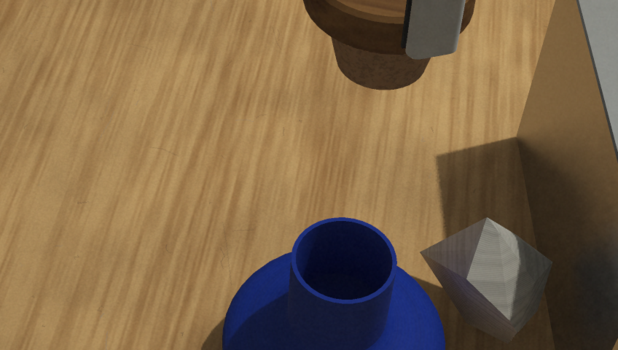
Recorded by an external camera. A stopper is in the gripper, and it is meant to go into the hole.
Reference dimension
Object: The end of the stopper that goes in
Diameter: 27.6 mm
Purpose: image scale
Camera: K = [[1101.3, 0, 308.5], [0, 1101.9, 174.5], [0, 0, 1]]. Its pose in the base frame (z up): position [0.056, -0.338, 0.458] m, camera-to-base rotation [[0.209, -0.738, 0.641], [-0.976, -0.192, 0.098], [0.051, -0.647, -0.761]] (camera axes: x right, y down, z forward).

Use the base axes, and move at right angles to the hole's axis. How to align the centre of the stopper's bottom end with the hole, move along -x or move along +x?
-x
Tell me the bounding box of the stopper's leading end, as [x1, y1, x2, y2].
[336, 30, 426, 89]
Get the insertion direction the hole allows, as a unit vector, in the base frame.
[0.00, 0.00, -1.00]
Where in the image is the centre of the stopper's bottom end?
[381, 59]
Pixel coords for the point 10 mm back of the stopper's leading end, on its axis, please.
[384, 26]
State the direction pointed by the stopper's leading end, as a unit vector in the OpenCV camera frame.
[-0.04, 0.68, 0.74]
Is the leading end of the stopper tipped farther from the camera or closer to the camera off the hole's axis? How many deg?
2° closer
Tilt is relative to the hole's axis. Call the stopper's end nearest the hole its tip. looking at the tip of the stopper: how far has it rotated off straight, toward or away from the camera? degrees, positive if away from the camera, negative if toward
-2°
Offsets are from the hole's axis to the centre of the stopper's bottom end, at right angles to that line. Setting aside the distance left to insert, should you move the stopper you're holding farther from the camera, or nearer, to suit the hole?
Nearer
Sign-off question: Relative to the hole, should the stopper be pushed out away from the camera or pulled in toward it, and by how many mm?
In toward the camera, 4.6 mm
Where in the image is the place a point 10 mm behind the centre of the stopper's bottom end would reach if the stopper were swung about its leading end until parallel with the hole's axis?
[385, 27]
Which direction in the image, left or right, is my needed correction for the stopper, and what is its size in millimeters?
Left, 2.7 mm
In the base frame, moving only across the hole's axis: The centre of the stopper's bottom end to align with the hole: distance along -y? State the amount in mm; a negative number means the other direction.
-2.3
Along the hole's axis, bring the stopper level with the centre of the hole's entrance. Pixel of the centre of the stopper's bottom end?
[355, 247]
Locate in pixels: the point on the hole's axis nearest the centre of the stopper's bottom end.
[368, 71]
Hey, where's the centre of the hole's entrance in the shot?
[344, 259]
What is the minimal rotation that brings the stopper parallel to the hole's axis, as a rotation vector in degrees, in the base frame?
[1, -2, 0]
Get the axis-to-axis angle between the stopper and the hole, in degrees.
2
